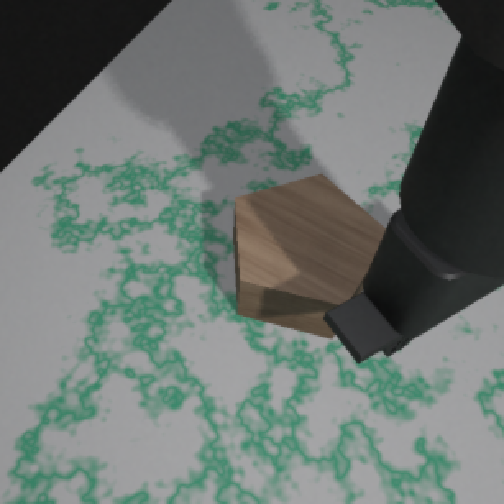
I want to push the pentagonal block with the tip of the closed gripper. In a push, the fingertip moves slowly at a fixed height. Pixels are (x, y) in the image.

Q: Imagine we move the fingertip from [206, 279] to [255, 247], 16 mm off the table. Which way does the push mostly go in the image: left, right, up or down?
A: right

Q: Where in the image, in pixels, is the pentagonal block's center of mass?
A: [302, 254]

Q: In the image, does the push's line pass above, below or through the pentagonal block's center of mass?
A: Above it

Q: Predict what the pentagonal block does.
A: It slides, and turns clockwise by about 20° (seen from above).
